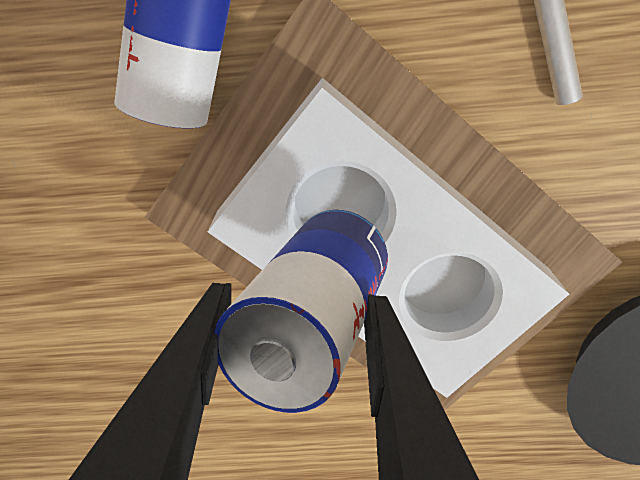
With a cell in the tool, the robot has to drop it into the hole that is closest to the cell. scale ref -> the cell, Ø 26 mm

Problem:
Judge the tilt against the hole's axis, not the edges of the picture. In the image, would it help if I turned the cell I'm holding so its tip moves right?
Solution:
No

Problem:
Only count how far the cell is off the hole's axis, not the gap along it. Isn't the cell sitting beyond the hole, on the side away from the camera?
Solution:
Yes

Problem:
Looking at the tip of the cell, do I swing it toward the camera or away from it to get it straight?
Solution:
Toward

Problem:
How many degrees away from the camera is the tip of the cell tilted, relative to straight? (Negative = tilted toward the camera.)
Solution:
4°

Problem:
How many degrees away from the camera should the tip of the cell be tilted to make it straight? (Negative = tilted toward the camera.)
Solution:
-4°

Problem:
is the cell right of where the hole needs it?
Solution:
no
